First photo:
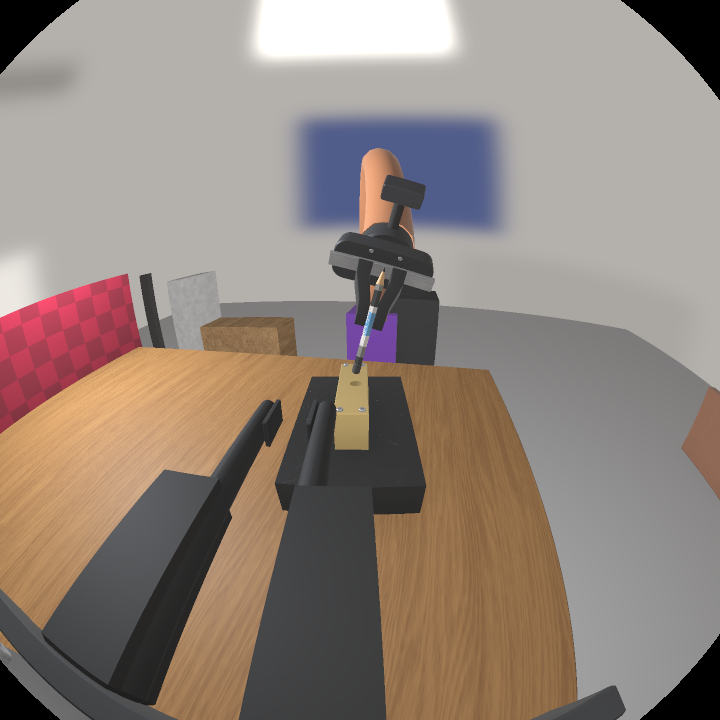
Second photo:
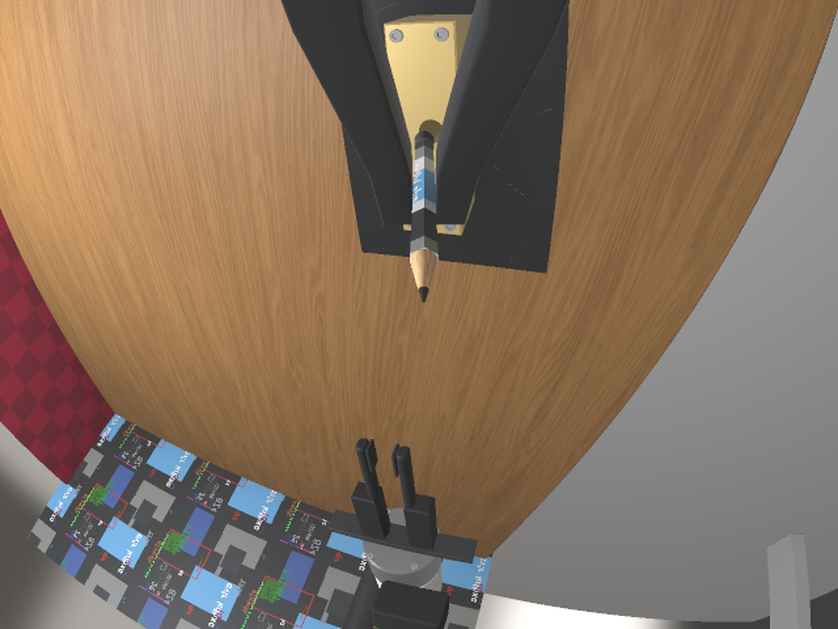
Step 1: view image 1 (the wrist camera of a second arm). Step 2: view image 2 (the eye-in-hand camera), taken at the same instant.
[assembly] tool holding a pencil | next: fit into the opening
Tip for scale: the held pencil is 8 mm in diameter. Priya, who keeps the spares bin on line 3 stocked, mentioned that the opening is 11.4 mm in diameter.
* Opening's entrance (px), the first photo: (355, 383)
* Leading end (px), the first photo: (355, 372)
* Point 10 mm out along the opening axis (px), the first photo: (355, 374)
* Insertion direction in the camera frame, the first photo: [0.02, 0.91, 0.41]
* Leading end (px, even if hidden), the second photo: (424, 138)
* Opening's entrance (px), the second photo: (431, 131)
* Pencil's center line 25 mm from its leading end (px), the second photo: (424, 161)
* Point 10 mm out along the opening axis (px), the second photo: (425, 139)
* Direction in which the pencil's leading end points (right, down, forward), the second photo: [0.01, -0.67, 0.74]
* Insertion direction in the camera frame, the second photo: [0.27, -0.66, 0.70]
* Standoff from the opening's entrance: 11.6 mm
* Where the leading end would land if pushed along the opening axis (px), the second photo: (431, 130)
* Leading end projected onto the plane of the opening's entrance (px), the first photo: (355, 383)
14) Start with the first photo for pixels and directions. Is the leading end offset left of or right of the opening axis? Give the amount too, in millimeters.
0.2 mm left
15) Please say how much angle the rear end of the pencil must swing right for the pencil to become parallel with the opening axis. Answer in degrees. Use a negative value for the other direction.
-15
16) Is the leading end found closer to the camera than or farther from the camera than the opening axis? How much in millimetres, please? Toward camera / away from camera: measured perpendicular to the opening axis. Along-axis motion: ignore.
0.7 mm farther
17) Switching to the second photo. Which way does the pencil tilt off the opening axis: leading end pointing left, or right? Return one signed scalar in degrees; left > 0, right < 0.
15
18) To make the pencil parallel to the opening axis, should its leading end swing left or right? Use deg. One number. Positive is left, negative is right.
-15
